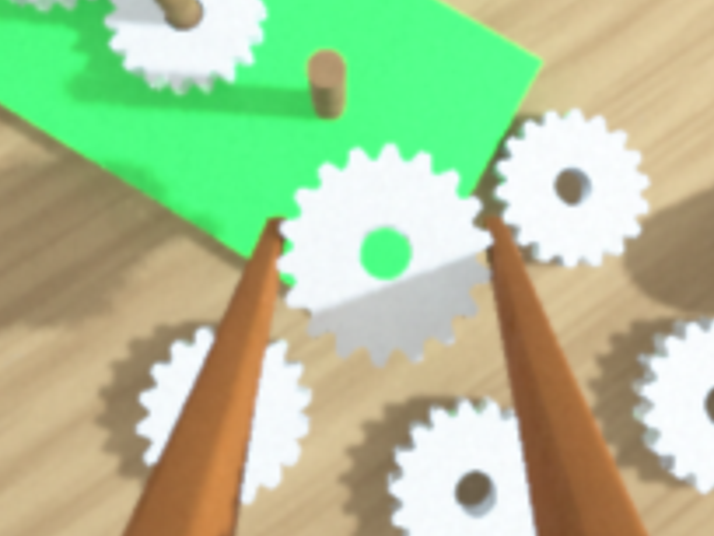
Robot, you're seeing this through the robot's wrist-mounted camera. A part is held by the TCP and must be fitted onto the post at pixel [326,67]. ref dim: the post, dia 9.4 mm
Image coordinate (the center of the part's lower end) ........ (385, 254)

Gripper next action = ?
Tilt the part's top 3° right and 4° down in the image, pivoting on its leading end. Move the part 13.6 mm left and 41.9 mm up in the image. Then slide it straight on.
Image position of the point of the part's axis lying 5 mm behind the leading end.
(385, 253)
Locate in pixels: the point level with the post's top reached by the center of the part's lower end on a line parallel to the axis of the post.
(384, 254)
